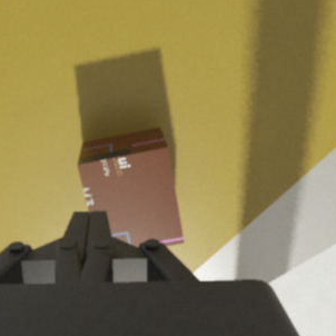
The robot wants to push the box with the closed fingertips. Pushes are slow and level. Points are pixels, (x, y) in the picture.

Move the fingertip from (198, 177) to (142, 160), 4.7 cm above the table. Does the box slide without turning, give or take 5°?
No.
